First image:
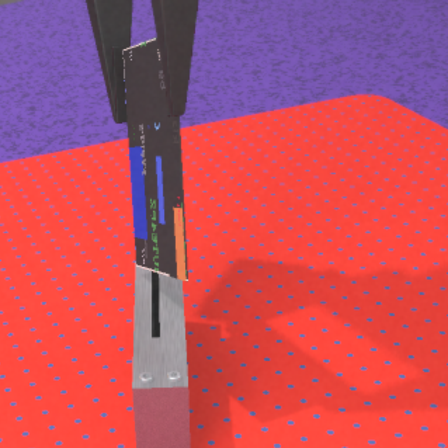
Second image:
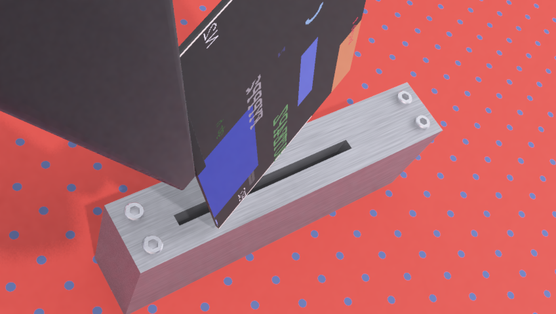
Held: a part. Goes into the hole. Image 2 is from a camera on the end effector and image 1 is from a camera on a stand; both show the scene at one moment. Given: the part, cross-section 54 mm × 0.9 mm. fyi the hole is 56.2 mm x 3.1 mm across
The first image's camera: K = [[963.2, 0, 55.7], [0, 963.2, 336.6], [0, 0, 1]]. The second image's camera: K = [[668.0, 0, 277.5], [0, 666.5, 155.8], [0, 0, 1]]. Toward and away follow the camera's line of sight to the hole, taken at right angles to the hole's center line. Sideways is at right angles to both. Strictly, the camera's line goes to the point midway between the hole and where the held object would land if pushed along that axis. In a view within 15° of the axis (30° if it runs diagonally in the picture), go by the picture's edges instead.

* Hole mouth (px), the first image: (155, 299)
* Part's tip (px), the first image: (160, 273)
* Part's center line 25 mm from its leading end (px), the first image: (156, 208)
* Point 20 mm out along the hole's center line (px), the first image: (153, 254)
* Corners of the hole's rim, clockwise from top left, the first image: (151, 266), (158, 265), (159, 337), (151, 337)
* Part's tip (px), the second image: (285, 145)
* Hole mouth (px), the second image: (269, 179)
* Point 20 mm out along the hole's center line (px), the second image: (292, 142)
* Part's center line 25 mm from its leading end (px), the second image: (286, 107)
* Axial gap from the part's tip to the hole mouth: 12.7 mm
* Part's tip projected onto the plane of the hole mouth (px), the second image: (271, 168)
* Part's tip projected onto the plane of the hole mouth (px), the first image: (161, 302)
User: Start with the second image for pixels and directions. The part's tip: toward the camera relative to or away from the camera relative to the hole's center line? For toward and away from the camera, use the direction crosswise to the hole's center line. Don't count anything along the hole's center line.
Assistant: Away
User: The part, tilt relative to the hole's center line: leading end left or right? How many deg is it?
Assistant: 9° right
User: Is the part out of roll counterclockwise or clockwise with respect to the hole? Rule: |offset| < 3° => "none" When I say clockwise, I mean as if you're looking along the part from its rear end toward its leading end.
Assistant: Counterclockwise
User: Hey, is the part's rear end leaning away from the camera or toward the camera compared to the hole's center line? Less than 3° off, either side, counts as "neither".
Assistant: Toward
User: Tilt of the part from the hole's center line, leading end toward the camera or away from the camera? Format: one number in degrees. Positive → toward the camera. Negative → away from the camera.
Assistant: -18
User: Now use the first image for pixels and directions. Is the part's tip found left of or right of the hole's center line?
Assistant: Right
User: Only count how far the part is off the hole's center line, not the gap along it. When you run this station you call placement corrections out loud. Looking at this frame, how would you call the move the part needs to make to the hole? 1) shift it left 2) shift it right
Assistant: 1
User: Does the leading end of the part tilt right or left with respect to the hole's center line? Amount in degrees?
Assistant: 1° right
